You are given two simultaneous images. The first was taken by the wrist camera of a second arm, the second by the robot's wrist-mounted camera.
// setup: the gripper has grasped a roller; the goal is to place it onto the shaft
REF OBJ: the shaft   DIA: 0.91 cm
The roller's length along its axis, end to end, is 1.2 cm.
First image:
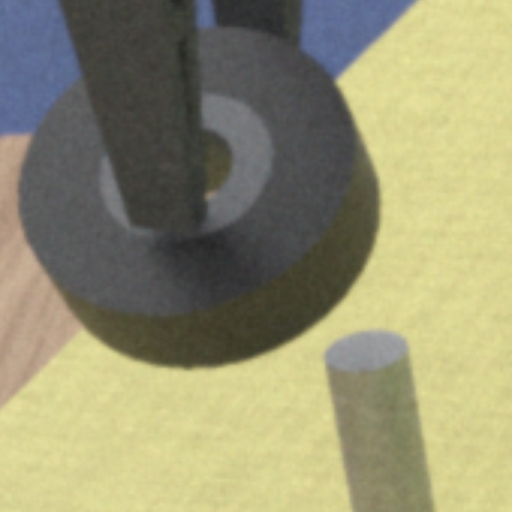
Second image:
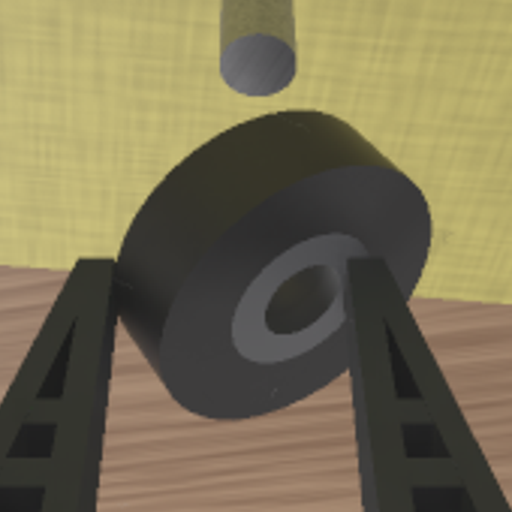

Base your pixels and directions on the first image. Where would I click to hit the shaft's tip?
x=365, y=350
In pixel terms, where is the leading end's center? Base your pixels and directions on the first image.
x=219, y=228
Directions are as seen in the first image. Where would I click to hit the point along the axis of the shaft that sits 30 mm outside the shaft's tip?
x=321, y=92
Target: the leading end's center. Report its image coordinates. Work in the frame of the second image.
x=247, y=237
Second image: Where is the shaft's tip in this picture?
x=258, y=66
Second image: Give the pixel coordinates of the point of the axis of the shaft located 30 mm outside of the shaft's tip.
x=261, y=252
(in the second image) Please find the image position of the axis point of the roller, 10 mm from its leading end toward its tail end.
x=293, y=289
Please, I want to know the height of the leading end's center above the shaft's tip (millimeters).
13.8
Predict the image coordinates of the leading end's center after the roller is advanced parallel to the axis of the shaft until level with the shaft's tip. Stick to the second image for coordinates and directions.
x=246, y=158
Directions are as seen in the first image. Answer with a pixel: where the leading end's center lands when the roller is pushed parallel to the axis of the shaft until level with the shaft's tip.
x=242, y=342
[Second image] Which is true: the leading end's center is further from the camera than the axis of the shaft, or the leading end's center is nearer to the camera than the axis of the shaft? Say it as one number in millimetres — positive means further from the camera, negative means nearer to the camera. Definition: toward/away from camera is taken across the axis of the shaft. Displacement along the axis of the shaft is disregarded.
+14.4
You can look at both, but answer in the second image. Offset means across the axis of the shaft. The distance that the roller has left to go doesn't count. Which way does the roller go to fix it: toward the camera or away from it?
Toward the camera, 14.4 mm.
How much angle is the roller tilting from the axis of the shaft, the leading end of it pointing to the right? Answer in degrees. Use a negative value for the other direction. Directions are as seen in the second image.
-30.7
